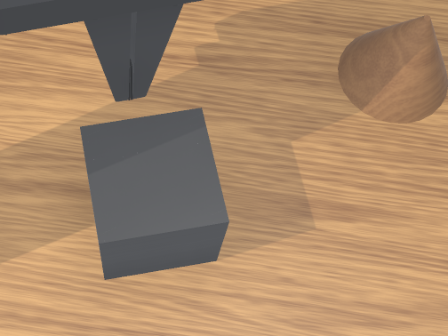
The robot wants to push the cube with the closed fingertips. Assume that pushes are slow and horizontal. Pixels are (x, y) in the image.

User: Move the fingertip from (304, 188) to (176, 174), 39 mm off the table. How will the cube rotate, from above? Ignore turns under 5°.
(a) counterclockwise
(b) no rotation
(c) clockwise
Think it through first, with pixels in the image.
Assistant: In the image, it goes mostly left.
The center of mass is at (151, 196). Projected to the push's height, it's at (151, 190).
The push's line passes above the center of mass.
Pushing left, above the center of mass, turns it counterclockwise.
Answer: a
